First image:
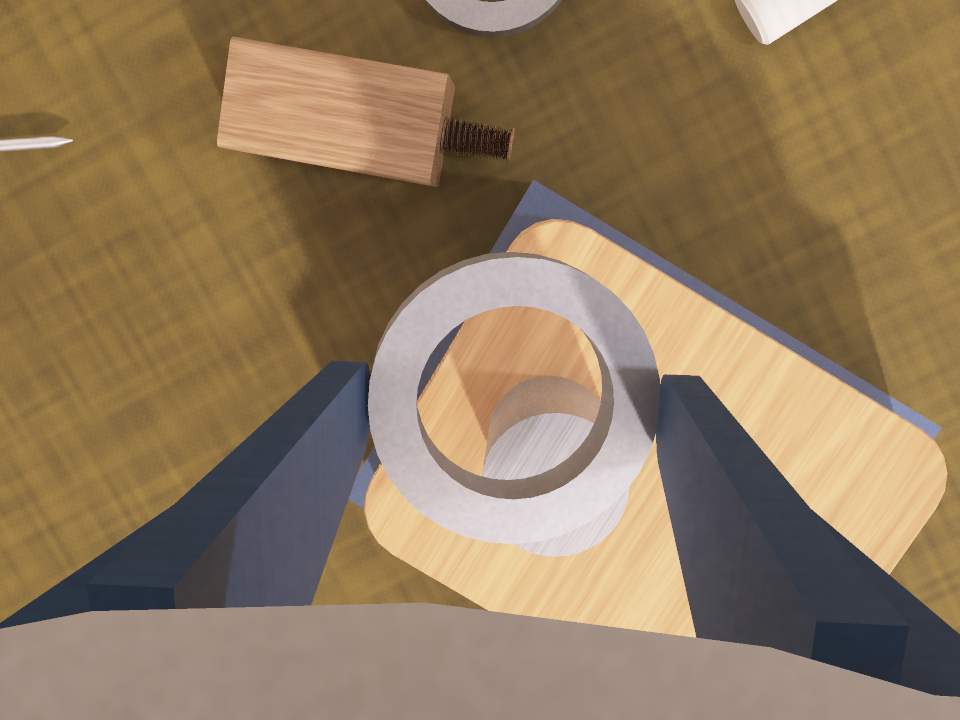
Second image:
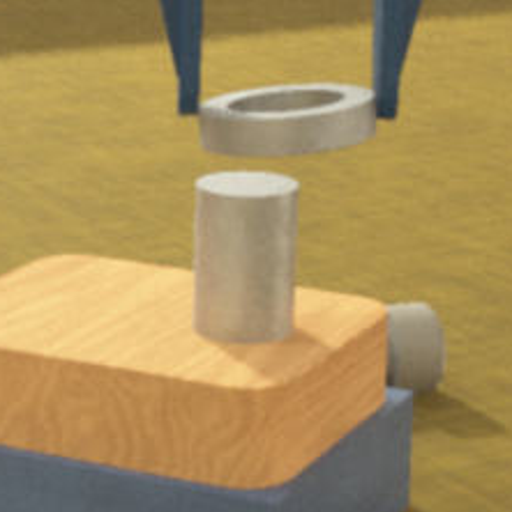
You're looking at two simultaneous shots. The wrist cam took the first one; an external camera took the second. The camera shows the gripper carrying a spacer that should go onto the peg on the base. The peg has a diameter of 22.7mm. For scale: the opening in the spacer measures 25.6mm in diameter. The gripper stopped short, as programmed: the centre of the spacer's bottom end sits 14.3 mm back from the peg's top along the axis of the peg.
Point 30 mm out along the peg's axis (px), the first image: (563, 553)
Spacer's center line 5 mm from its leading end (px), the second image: (287, 115)
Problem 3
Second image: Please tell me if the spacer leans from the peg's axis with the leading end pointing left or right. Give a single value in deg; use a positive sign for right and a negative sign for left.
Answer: 6
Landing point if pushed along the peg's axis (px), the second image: (287, 203)
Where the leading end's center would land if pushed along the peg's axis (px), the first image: (510, 373)
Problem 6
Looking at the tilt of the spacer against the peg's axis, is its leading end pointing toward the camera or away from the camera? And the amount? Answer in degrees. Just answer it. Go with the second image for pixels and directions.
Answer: Toward, 2°
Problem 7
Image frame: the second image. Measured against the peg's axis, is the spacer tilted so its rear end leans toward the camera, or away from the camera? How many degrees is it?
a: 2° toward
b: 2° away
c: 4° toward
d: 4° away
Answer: b
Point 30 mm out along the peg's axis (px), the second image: (251, 51)
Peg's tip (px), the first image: (555, 485)
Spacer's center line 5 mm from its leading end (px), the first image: (513, 398)
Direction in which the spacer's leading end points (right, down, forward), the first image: [-0.07, -0.18, 0.98]
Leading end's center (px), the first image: (509, 390)
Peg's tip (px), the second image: (247, 183)
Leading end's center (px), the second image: (289, 138)
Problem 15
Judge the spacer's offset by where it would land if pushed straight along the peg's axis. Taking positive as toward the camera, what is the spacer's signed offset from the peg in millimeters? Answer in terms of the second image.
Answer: +16.6 mm
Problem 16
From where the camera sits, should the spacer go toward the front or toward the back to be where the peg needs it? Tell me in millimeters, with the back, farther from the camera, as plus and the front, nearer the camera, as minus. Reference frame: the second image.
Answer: +16.6 mm
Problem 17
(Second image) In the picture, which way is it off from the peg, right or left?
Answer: right
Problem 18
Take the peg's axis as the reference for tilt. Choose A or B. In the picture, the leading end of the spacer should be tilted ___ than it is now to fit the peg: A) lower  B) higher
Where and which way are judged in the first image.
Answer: A
